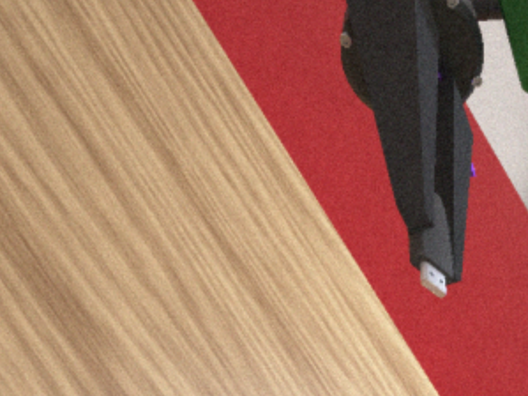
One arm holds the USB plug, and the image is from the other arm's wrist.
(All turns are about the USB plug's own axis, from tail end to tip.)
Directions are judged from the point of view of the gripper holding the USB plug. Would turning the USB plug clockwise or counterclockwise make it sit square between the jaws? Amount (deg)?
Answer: counterclockwise, 22.8 degrees
